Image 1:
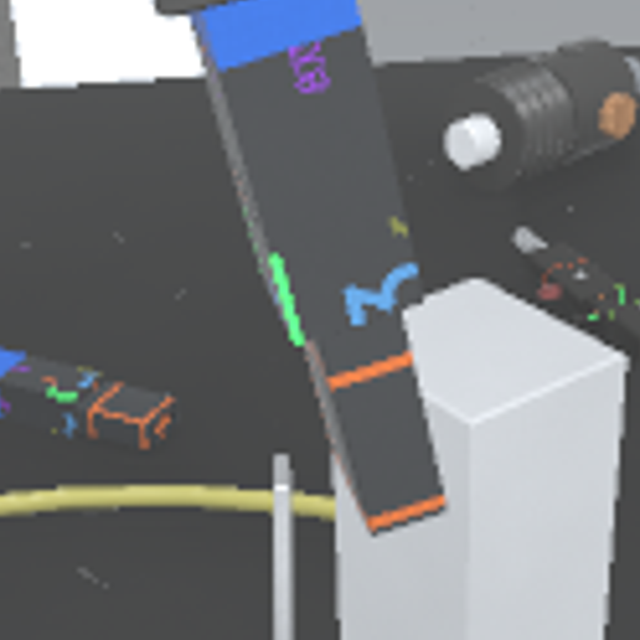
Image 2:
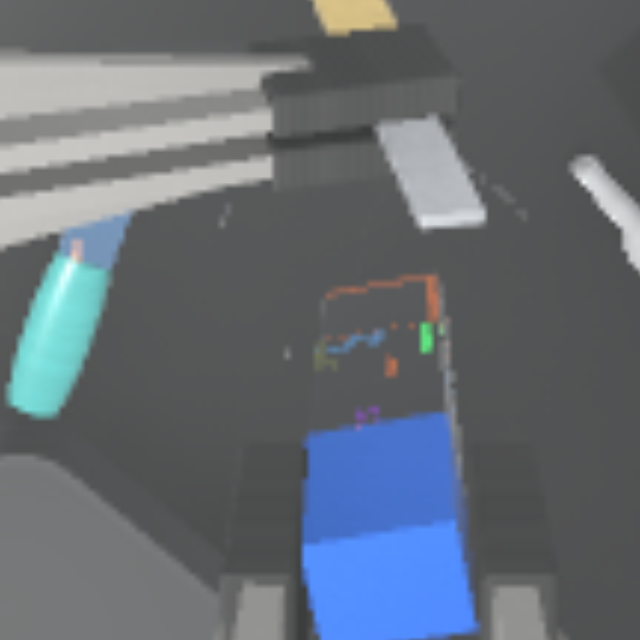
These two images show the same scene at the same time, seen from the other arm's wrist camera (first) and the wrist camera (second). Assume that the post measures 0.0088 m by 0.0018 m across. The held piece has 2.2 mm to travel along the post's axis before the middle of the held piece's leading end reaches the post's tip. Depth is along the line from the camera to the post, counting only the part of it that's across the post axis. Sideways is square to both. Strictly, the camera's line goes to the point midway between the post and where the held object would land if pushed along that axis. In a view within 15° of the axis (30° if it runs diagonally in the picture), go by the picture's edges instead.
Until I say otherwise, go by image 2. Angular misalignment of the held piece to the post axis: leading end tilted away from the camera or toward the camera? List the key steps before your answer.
Leading end at (386, 307)
50 mm back along its center line: (387, 488)
If it were straight, that would be at (490, 579)
The difference has a component of 106.9 px toward the camera
At about 7.28 px/mm, that's 106.9 / 7.28 = 14.7 mm
Its rear end leans asin(14.7 / 50) = 17° that way, so its leading end points away from the camera
Final answer: Away
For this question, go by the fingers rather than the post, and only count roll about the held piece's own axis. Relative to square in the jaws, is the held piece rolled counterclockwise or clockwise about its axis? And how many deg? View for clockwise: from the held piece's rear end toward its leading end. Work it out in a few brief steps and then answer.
Across its leading end, its midline runs from (330, 317) to (442, 297)
Square in the fingers, that would run from (329, 308) to (443, 307)
So it's rolled about 10° counterclockwise
Final answer: 10° counterclockwise
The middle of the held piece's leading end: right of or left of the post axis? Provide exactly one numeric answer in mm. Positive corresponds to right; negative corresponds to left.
-12.1
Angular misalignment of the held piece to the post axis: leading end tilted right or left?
Right
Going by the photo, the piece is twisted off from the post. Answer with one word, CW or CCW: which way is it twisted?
CCW
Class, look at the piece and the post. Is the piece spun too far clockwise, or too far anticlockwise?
anticlockwise
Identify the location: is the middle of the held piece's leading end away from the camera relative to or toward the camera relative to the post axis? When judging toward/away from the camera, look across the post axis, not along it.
Away
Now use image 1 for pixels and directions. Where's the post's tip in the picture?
(281, 469)
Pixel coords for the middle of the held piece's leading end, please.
(389, 483)
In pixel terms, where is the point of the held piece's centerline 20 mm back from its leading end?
(344, 306)
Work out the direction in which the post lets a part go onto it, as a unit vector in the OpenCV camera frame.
[0.01, 0.93, 0.38]
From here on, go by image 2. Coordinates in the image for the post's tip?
(453, 222)
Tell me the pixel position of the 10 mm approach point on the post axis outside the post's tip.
(474, 265)
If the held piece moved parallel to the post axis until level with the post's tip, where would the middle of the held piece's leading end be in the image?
(382, 298)
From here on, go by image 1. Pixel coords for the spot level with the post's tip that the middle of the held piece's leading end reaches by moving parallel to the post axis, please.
(389, 505)
